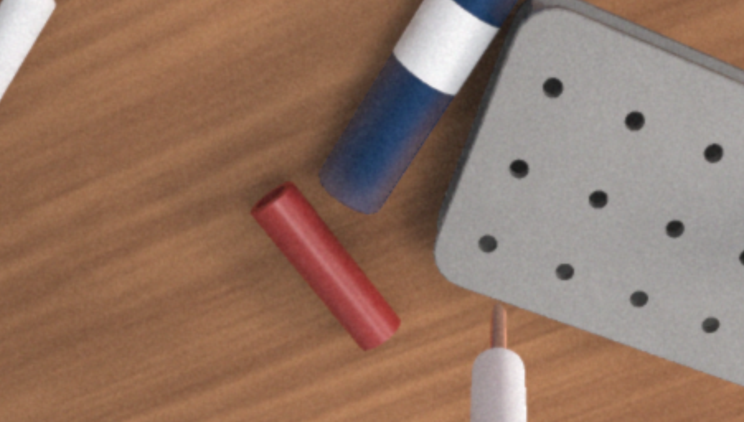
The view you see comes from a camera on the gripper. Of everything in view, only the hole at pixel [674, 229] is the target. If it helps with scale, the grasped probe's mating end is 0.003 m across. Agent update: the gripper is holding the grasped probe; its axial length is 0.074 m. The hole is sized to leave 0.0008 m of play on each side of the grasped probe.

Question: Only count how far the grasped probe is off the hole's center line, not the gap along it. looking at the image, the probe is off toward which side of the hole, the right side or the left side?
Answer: the left side

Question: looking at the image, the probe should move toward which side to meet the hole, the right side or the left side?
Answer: the right side

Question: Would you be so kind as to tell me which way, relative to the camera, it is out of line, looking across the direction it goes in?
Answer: Toward the camera
